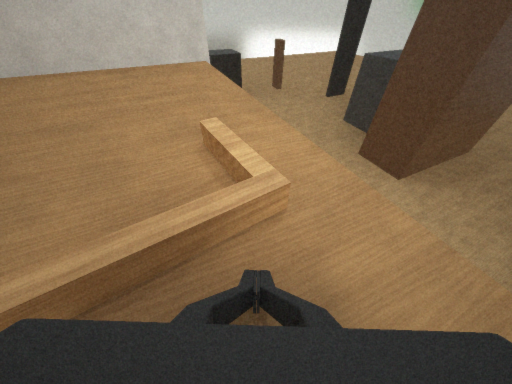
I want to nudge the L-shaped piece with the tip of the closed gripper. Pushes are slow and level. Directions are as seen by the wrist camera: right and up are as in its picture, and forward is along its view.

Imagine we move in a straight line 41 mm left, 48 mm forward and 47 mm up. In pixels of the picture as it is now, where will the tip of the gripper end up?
(204, 193)

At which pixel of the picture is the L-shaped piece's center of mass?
(204, 194)

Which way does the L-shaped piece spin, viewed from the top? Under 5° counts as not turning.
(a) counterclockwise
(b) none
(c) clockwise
b
